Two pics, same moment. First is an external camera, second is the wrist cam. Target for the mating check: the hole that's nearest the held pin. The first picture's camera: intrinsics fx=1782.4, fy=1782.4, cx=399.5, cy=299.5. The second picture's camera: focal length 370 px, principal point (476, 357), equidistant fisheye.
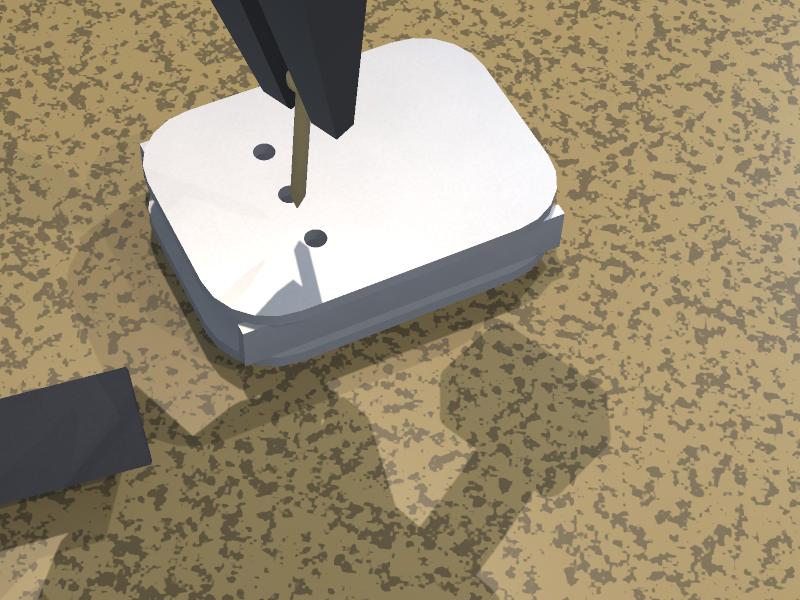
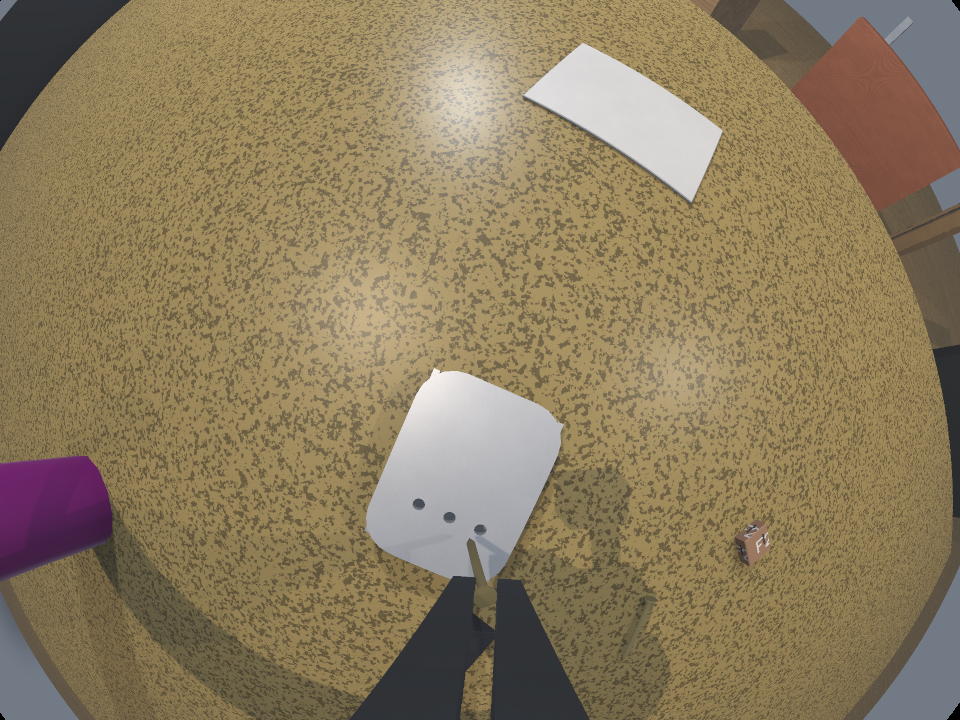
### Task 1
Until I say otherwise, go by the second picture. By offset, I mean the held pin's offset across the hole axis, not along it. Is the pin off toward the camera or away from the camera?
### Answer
away from the camera
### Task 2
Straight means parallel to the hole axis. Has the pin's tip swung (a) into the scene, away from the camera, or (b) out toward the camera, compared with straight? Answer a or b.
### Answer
b
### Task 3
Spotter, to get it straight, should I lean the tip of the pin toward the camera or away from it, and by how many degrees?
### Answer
Away from the camera, 2°
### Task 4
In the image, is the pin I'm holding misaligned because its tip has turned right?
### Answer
No
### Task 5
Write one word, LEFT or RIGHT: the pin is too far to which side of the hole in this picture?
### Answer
LEFT
